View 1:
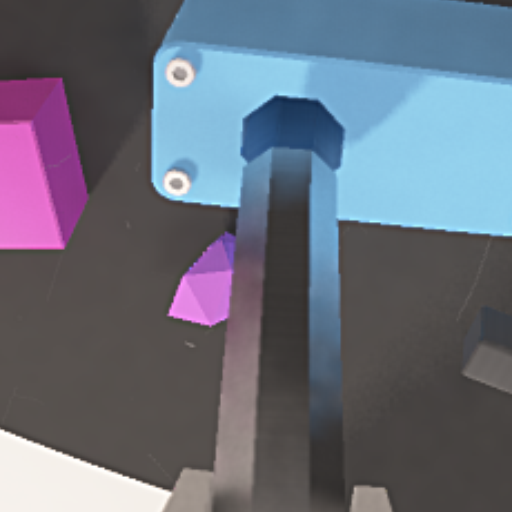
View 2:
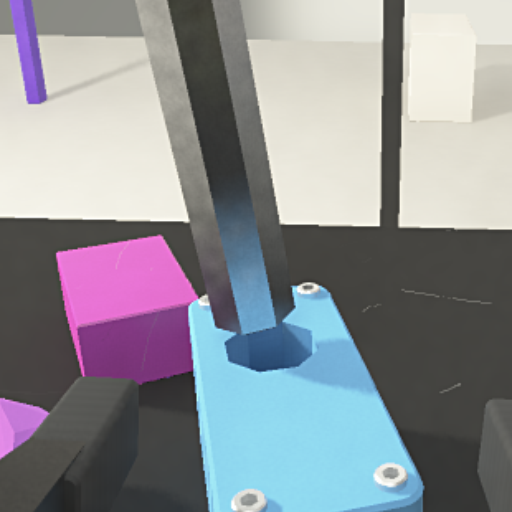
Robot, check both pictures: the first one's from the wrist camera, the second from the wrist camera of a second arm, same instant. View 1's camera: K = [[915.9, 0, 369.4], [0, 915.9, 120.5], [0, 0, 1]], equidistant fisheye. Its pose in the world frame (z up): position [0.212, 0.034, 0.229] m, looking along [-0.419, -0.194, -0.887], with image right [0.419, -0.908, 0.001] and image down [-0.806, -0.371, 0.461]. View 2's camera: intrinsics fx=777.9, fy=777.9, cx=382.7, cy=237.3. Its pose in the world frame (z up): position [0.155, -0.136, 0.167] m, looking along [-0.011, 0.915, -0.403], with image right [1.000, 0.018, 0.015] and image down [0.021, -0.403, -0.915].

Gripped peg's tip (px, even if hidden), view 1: [288, 183]
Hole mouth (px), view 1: [292, 143]
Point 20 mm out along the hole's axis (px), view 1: [284, 198]
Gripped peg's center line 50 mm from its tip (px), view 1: [280, 400]
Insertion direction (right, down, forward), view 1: [0.00, -0.46, 0.89]
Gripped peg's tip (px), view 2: [253, 311]
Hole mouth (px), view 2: [271, 345]
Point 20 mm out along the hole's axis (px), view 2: [267, 263]
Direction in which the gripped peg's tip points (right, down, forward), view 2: [0.09, 0.87, 0.49]
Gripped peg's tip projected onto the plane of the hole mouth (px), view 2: [256, 348]
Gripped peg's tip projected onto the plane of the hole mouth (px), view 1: [292, 158]

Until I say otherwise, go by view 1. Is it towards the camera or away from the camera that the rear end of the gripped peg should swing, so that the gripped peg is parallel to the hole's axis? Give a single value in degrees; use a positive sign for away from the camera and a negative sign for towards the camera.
-7

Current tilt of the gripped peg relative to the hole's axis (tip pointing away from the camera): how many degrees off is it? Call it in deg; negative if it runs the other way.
-7

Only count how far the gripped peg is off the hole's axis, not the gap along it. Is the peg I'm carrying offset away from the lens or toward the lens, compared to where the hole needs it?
It's offset away from the lens.

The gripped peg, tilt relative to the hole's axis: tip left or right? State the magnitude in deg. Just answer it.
Left, 4°

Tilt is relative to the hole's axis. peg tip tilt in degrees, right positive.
-4
